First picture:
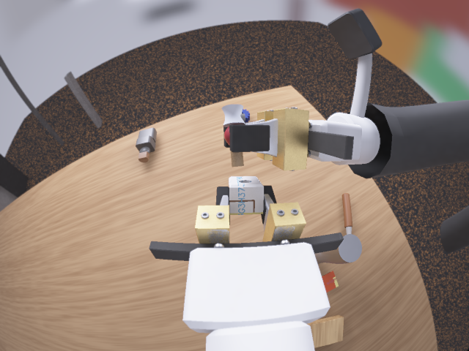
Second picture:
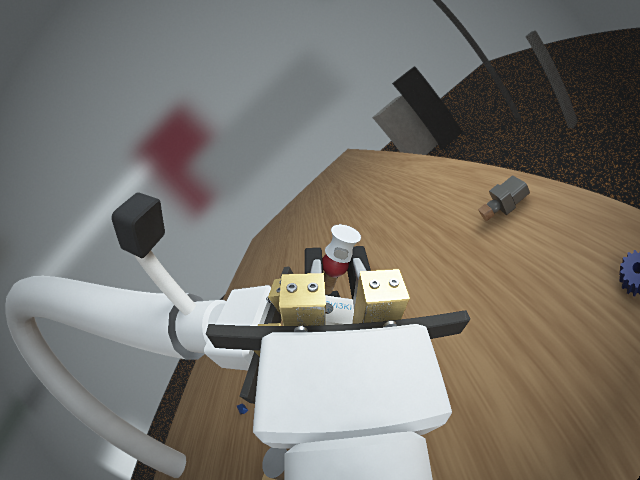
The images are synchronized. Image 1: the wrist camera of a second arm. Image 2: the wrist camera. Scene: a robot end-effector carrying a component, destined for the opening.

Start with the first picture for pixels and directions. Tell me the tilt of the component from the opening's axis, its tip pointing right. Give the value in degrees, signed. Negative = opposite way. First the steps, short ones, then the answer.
Tip at [237, 166]
30 mm back along its center line: [233, 121]
If it were straight, that would be at [237, 120]
The difference has a component of 3.4 px left
At about 1.53 px/mm, that's 3.4 / 1.53 = 2.2 mm
Its tail end leans asin(2.2 / 30) = 4° that way, so its tip points right
So: 4

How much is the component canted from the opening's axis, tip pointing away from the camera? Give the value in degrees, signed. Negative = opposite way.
-9

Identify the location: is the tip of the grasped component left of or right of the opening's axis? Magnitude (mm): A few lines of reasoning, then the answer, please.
Tip at [237, 166], opening at [245, 181]
Gap along the axis ≈ 10.7 mm
Pushed straight in, it lands at [238, 182]
Its miss has a component of 7.1 px left
Scale that way ≈ 1.49 px/mm
Offset = 7.1 / 1.49 = 4.8 mm
So: 4.8 mm left

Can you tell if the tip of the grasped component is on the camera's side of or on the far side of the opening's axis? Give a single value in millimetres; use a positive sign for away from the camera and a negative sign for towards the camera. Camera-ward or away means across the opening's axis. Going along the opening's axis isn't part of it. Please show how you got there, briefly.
The first picture: tip at [237, 166], opening at [245, 181]
The second picture: tip at [325, 289], opening at [326, 308]
Let g be the gap along the axis, d the offset away from the first picture's camera, and s the offset to the right in the first picture
s ≈ -4.8 mm
In the first picture it looks 9.8 mm out along the axis: 0.97 g + 0.23 d = 9.8
In the second picture it looks -2.1 mm across the axis (right is positive): 1.0 d - 0.07 s = -2.1
Solving: g = 10.7 mm, d = -2.4 mm
So: -2.4

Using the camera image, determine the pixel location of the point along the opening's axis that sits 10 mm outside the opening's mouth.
[245, 166]

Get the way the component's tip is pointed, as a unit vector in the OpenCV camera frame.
[0.09, 1.00, 0.04]

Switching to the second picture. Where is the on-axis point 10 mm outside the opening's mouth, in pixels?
[327, 297]

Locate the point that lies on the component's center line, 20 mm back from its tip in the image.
[335, 264]

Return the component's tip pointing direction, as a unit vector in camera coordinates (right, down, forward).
[-0.22, 0.80, 0.56]

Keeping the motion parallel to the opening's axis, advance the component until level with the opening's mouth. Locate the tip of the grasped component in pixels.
[323, 301]

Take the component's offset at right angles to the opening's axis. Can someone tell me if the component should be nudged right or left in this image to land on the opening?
It should be nudged right.
